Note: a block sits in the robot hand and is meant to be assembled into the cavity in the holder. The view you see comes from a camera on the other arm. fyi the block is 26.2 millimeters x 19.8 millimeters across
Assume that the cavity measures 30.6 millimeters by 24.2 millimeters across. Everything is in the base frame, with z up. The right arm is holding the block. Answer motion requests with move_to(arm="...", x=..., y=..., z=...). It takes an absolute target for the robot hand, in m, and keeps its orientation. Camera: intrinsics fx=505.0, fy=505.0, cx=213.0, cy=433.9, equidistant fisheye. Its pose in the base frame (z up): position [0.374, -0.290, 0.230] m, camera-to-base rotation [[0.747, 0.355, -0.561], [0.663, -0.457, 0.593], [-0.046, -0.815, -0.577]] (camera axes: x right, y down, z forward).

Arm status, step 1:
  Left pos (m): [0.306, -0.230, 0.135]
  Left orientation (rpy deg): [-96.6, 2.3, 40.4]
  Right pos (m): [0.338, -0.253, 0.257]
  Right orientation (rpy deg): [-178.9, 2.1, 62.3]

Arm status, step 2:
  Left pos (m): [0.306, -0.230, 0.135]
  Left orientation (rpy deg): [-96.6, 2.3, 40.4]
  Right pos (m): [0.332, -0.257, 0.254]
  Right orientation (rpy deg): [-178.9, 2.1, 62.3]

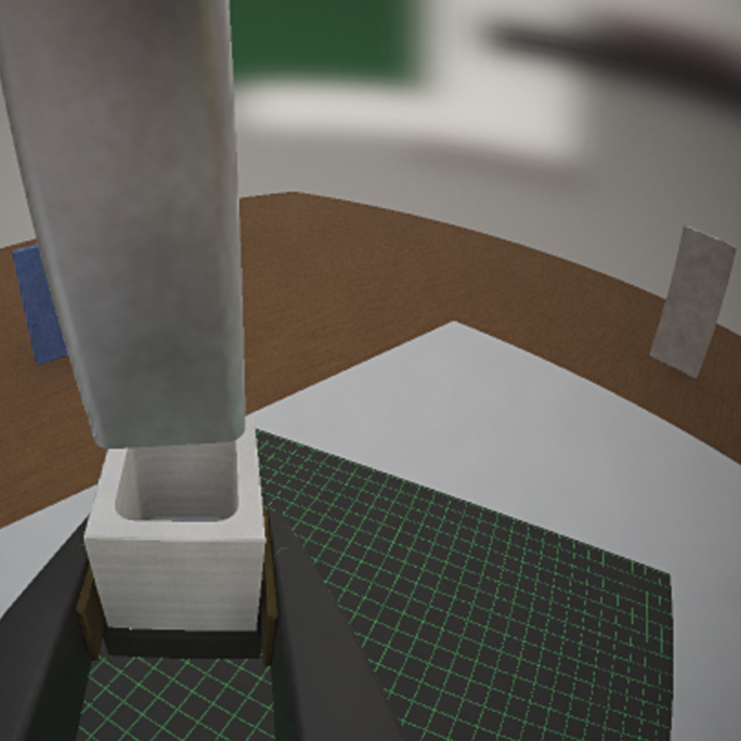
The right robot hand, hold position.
move_to(arm="right", x=0.332, y=-0.257, z=0.254)
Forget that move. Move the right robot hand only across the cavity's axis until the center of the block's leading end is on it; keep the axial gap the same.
move_to(arm="right", x=0.319, y=-0.245, z=0.254)
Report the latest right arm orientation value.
[-178.9, 2.1, 62.3]
